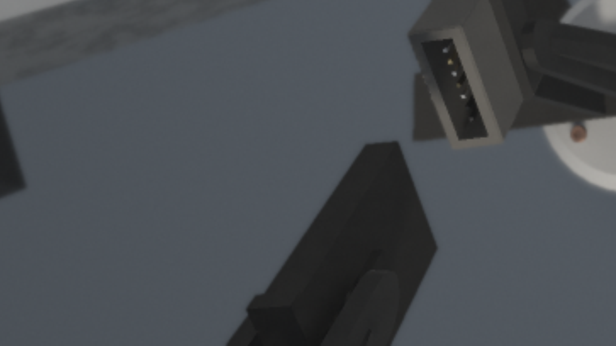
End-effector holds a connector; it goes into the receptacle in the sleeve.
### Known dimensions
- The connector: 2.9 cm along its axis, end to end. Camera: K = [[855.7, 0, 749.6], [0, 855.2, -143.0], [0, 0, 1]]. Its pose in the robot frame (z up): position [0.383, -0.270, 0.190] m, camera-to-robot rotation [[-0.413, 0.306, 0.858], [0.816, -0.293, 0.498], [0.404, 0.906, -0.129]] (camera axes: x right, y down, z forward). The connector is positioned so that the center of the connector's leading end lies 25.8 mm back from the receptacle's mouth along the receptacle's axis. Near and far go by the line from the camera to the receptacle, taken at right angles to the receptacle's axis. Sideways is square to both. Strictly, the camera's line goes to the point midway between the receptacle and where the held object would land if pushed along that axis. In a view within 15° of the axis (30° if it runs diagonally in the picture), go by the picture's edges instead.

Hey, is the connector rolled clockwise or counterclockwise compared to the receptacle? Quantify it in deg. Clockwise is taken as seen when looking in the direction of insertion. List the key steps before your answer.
Across its leading end, its midline runs from (387, 197) to (419, 194)
Matched to the receptacle, that would run from (388, 197) to (419, 194)
So it's rolled about 2° clockwise
Answer: clockwise, 2°
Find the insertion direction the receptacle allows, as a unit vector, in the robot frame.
[0.66, 0.61, -0.44]
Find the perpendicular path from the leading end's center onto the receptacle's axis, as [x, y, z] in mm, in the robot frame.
[1.2, -1.5, -0.3]
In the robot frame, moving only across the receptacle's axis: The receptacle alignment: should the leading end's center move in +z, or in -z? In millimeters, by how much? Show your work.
Move right ≈ -1.3 mm, along [-0.07, 0.63, 0.77]
Move away from the camera ≈ 1.5 mm, along [0.75, -0.48, 0.46]
z: -1.3 × 0.77 + 1.5 × 0.46 = -0.3 mm
Answer: -z, 0.3 mm
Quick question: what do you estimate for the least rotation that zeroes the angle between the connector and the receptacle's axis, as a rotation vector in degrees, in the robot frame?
[0, 0, 0]
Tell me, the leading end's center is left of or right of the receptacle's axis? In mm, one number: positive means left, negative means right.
-1.3
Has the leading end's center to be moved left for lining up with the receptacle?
yes
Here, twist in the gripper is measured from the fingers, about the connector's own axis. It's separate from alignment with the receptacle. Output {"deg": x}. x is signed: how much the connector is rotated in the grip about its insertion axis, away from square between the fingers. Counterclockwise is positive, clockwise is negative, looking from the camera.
{"deg": 10}
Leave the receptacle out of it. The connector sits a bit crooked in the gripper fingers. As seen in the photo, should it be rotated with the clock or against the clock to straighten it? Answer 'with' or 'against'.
with
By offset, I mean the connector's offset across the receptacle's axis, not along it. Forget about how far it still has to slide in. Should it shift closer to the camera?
No
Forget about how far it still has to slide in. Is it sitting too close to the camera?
Yes
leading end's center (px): (403, 195)
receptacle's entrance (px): (455, 90)
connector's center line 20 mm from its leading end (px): (337, 312)
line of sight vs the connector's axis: 49°
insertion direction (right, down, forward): [0.05, -0.37, 0.93]
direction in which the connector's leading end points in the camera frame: [0.05, -0.37, 0.93]
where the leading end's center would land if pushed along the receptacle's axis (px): (465, 88)
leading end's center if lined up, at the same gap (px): (392, 198)
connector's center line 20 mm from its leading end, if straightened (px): (337, 312)
